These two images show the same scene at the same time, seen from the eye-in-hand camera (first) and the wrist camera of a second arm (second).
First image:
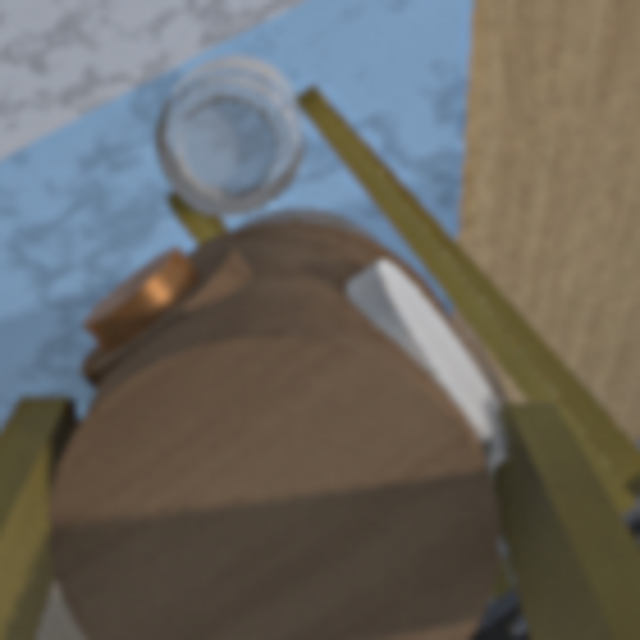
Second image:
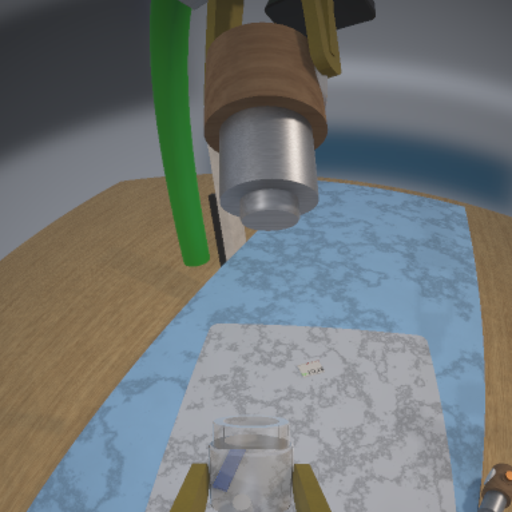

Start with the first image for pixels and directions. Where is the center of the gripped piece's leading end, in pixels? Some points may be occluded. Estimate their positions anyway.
(302, 298)

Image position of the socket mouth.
(227, 150)

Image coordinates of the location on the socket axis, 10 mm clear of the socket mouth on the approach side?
(224, 161)

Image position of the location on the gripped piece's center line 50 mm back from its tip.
(283, 458)

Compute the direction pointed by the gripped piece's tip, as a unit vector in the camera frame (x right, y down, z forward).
[0.06, -0.25, 0.97]

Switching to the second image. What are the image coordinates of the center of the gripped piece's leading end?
(270, 221)

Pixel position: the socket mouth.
(251, 420)

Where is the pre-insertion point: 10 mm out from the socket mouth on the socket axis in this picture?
(251, 389)

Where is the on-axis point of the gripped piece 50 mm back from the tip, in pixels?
(263, 93)

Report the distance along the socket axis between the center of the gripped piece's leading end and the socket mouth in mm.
58.9 mm

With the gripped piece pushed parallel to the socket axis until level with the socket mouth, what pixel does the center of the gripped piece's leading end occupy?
(269, 430)

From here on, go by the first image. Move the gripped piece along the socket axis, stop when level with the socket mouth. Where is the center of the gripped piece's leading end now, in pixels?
(300, 197)

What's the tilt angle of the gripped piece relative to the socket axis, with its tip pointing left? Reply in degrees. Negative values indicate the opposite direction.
-2

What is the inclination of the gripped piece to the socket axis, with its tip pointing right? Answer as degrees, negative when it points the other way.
+2

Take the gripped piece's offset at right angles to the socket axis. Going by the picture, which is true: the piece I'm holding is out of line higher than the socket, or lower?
lower

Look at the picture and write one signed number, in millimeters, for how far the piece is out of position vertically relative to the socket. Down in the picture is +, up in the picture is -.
+8.6 mm

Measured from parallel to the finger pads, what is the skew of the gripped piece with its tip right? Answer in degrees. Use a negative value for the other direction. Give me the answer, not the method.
+2

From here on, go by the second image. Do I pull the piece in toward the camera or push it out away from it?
Push it out away from the camera, 14.6 mm.

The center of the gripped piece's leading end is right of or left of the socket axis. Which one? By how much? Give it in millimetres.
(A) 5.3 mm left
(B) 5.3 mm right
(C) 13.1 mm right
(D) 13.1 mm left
B

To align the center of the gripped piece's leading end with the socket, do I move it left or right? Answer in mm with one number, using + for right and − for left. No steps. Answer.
-5.3

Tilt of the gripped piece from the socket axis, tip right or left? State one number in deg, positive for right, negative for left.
+2

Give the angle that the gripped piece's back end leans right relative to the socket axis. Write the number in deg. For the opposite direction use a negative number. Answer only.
-2
